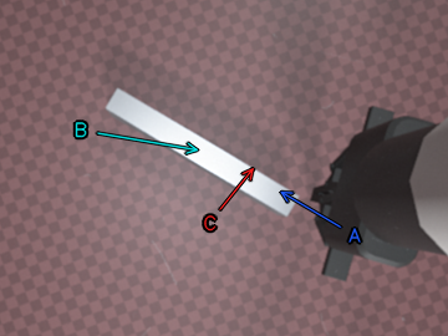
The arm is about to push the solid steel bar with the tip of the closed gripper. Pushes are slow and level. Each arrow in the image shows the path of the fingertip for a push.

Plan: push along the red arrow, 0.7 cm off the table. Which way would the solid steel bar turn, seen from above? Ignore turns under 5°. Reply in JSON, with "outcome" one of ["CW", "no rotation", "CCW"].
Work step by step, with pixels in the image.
The push goes from (220, 209) to (252, 169).
In the image, it goes mostly up.
The center of mass is at (201, 154).
The push's line passes right of the center of mass.
Pushing up, right of the center of mass, turns it counterclockwise.
Answer: {"outcome": "CCW"}
